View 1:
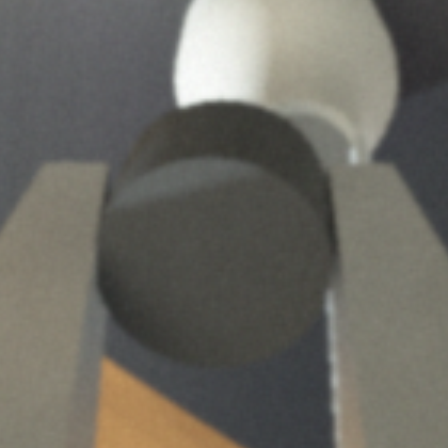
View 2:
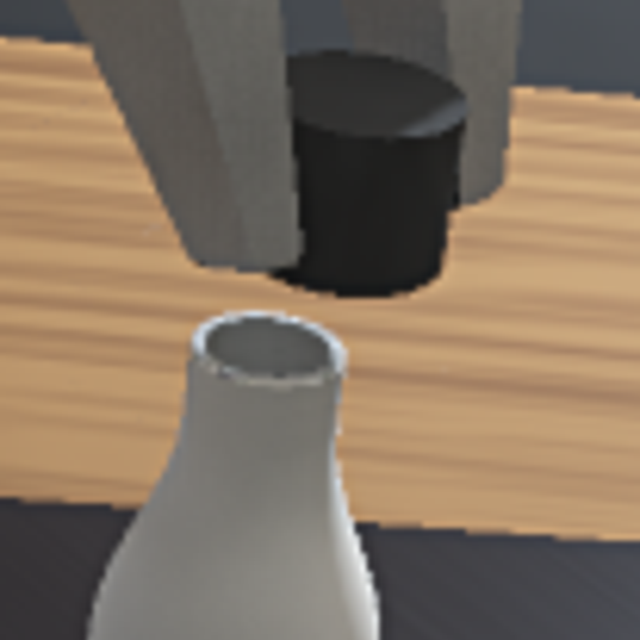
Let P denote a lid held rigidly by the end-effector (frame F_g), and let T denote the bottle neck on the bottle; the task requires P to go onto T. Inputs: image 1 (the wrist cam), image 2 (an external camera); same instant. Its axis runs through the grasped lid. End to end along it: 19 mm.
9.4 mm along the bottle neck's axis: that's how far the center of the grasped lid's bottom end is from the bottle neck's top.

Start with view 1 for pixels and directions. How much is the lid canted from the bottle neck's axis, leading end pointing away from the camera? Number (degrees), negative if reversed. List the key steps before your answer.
Leading end at [223, 193]
10 mm back along its center line: [217, 230]
If it were straight, that would be at [221, 230]
The difference has a component of 0.1 px away from the camera
At about 8.98 px/mm, that's 0.1 / 8.98 = 0.0 mm
Its back end leans asin(0.0 / 10) = 0° that way
Final answer: 0
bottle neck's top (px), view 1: [297, 168]
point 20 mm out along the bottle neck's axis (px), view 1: [305, 237]
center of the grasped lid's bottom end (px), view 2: [339, 253]
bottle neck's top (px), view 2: [268, 347]
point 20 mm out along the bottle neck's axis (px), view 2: [286, 181]
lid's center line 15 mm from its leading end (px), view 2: [357, 127]
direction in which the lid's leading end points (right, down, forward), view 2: [-0.05, 0.89, 0.45]
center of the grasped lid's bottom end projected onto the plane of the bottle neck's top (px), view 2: [329, 330]
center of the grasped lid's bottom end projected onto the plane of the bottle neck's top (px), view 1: [224, 164]
